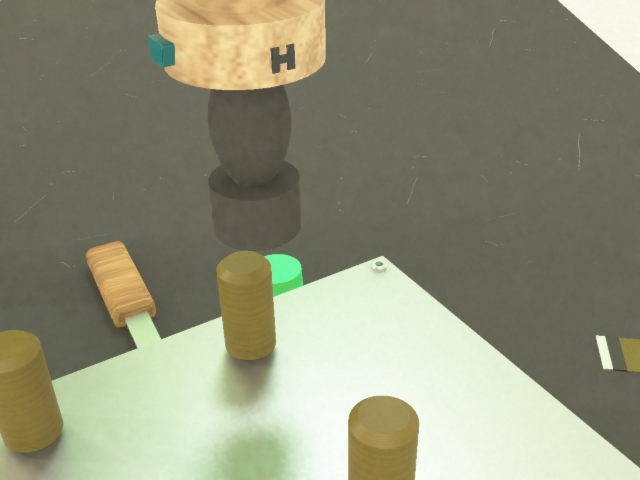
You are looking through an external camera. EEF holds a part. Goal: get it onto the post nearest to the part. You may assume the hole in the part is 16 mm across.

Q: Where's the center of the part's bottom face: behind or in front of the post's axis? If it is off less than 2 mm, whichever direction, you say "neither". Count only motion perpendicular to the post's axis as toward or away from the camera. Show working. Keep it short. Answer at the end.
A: Bottom at [257, 227], post at [243, 261]
Gap along the axis ≈ 16.4 mm
Pushed straight on, it lands at [261, 280]
Its miss has a component of 20.0 px toward the viewer
Scale that way ≈ 2.21 px/mm
Offset = 20.0 / 2.21 = 9.0 mm
So: in front
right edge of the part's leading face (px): [301, 223]
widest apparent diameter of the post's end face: 40 px
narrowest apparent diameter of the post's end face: 23 px
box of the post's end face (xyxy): [223, 250, 263, 273]
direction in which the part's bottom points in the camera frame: [0.02, 0.83, 0.55]
